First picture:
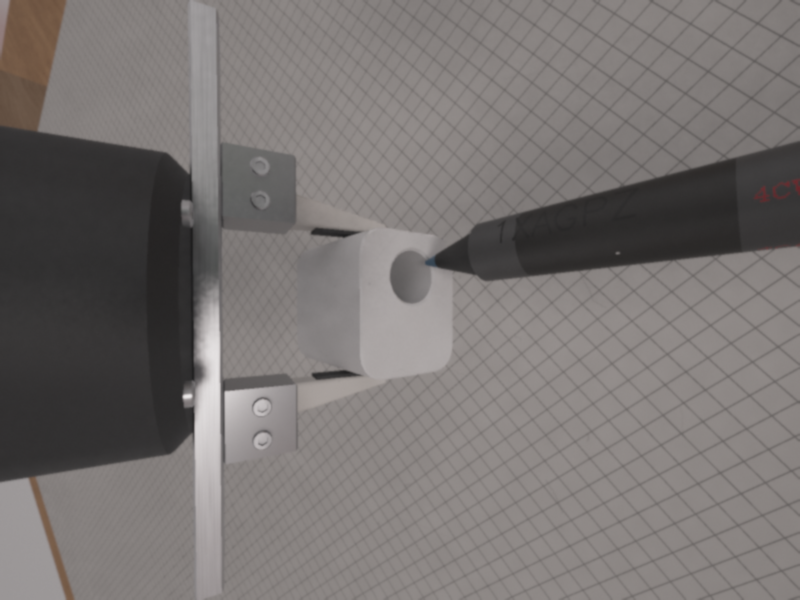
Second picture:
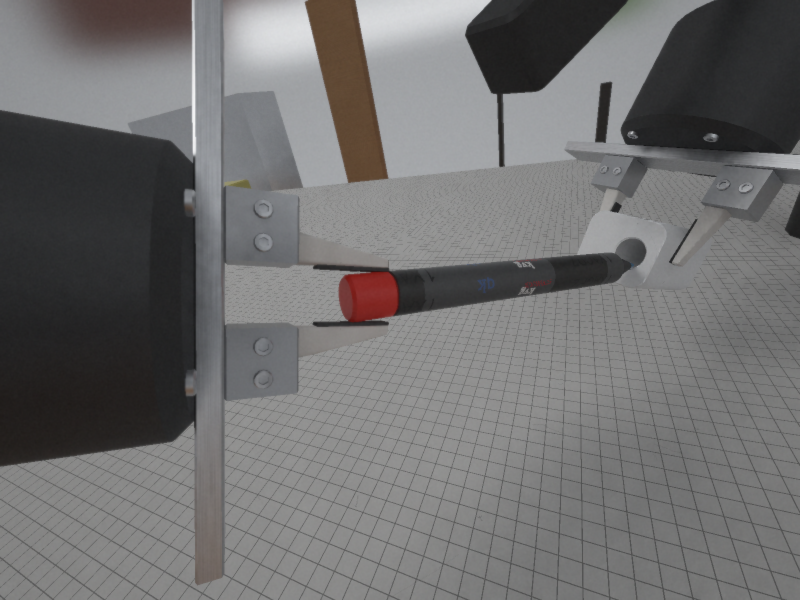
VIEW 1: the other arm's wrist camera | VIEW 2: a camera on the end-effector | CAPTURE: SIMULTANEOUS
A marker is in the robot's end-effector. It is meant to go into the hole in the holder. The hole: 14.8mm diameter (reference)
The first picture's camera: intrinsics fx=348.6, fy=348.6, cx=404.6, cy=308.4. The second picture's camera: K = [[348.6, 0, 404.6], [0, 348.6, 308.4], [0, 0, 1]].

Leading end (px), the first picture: (426, 263)
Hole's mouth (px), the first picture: (413, 277)
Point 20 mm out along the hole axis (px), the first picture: (467, 271)
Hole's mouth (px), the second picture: (629, 253)
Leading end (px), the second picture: (632, 265)
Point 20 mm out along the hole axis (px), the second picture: (603, 250)
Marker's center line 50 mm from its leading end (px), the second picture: (563, 273)
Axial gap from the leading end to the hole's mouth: 0.2 mm
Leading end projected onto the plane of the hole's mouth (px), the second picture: (632, 265)
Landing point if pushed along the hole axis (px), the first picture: (425, 263)
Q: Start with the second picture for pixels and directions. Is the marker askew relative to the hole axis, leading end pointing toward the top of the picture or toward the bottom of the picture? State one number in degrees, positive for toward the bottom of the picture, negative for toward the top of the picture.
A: -7
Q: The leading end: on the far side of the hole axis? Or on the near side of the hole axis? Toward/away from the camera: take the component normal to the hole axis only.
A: Near side
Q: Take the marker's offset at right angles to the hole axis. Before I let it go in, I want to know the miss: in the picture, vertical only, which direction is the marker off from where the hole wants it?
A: Down
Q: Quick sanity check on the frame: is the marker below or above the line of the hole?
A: Below
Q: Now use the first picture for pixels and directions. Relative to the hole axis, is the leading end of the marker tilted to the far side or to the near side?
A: Near side
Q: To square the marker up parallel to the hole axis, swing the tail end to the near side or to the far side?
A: Near side
